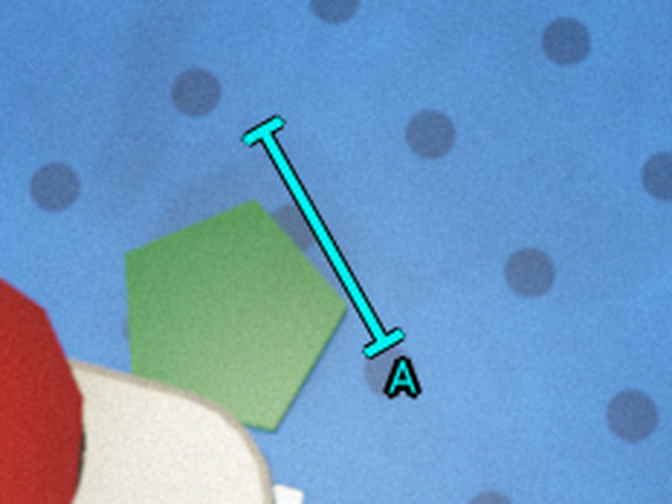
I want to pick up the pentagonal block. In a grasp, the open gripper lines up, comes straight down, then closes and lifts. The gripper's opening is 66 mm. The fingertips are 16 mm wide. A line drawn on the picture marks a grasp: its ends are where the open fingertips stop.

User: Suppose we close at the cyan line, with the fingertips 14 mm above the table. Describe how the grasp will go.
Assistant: A finger catches its edge, and pushes it aside.
